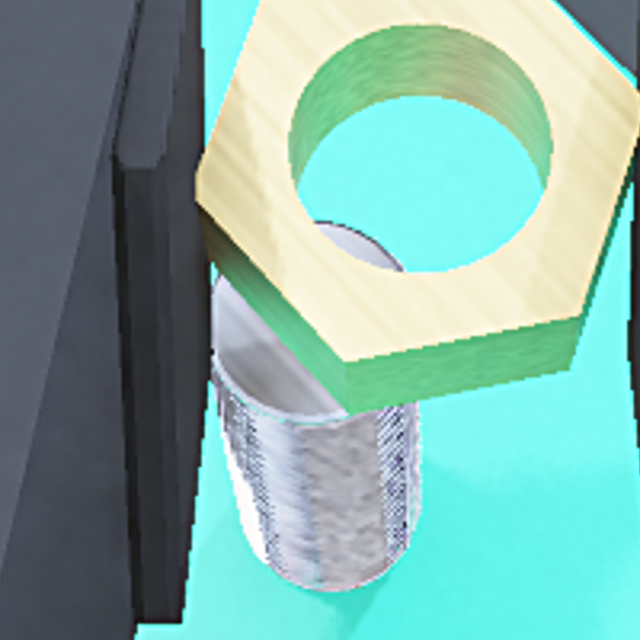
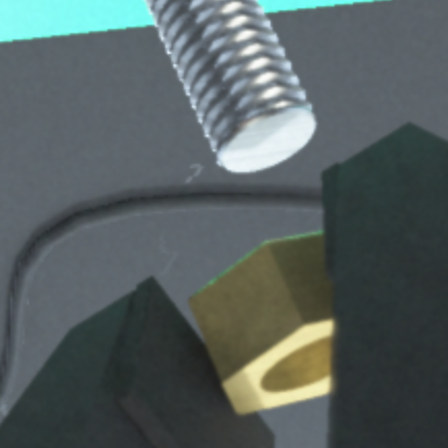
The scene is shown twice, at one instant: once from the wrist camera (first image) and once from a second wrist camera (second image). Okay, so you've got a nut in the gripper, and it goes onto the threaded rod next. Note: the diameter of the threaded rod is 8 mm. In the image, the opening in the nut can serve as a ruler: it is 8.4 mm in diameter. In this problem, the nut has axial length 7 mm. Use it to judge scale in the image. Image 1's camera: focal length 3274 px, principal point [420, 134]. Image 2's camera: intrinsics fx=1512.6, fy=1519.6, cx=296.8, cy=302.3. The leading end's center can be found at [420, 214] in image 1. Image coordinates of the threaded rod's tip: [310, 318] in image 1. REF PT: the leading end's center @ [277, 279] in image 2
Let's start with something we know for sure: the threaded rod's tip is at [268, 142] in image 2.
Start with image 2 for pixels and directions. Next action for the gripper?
Shift the nut 3.6 mm to the right and 1.8 mm toward the viewer. Then slide it straight on.
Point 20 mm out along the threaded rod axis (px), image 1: [289, 126]
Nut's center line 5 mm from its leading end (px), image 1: [420, 165]
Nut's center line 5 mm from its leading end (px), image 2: [304, 340]
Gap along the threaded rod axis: 9.1 mm
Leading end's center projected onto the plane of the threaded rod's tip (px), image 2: [228, 174]
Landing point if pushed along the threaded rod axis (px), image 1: [420, 295]
